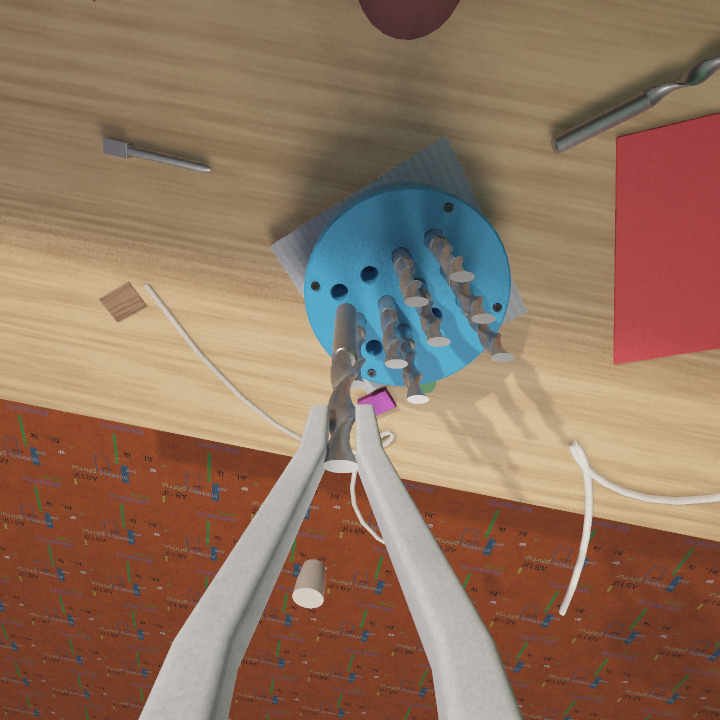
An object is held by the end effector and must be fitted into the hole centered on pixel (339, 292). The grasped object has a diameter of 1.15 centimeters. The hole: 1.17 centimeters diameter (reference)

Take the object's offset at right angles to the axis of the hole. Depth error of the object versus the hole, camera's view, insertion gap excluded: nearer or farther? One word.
nearer
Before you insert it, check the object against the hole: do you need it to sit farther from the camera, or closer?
Farther
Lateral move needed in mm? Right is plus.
-5 mm
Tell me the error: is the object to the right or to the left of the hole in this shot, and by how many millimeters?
To the right, 5 millimeters
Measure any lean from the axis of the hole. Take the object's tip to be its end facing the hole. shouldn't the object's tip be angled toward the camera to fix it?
no
